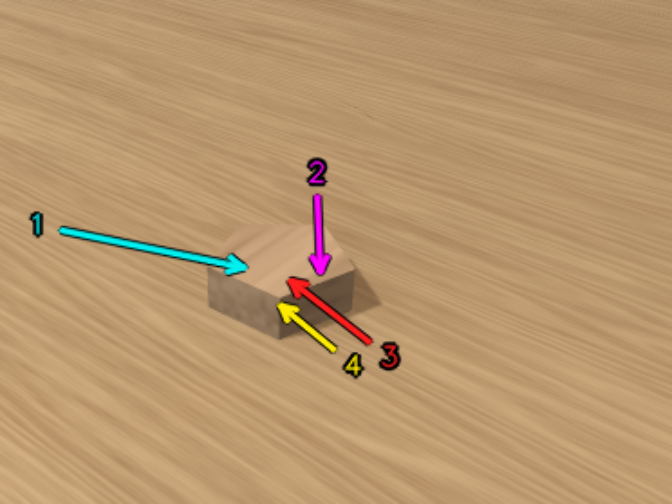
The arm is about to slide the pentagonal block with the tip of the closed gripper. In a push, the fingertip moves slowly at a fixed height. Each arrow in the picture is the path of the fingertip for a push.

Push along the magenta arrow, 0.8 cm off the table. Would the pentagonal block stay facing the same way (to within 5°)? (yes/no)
no
